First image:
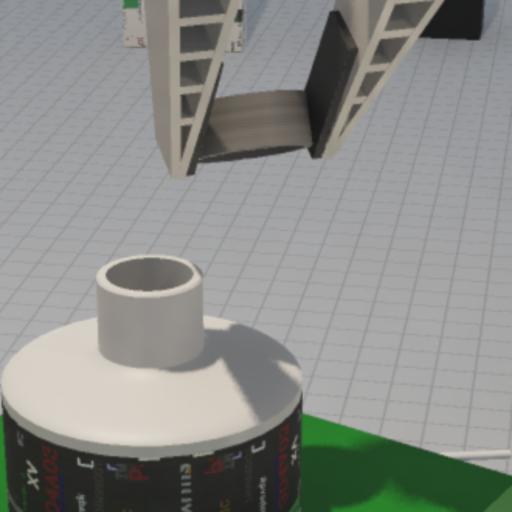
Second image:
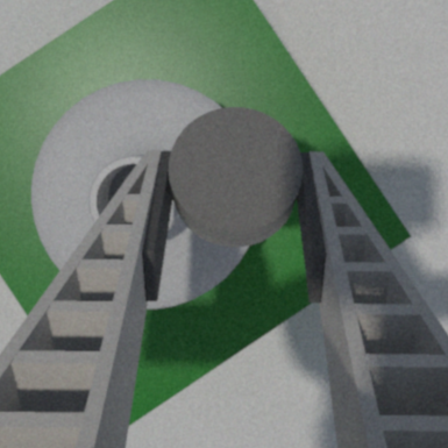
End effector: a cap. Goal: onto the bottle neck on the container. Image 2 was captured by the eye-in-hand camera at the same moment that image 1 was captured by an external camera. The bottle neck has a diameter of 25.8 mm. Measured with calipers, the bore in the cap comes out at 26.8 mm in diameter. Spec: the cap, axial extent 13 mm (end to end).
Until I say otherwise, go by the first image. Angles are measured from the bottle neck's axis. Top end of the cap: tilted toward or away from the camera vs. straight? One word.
away

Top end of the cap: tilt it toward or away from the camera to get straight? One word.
toward

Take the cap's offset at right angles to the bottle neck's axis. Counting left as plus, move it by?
24.3 mm

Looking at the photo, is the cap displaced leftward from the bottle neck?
No

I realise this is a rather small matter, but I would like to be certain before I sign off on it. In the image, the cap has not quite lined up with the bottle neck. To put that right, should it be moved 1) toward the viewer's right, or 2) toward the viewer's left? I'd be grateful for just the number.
2

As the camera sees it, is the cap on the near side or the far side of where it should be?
the far side

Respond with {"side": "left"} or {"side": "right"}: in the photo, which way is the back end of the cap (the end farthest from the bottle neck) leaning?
{"side": "left"}

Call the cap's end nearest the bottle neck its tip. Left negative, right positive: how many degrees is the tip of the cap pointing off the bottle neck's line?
7°

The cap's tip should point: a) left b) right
a
